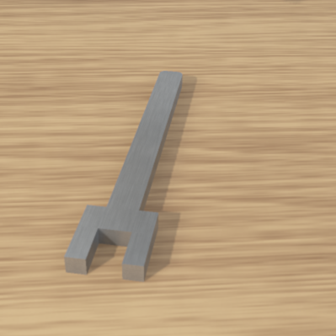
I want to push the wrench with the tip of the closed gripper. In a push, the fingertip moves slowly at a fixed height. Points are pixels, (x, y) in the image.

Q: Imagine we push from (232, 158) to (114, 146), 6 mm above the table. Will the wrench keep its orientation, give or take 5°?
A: No.

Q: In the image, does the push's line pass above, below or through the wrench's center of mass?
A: Above it
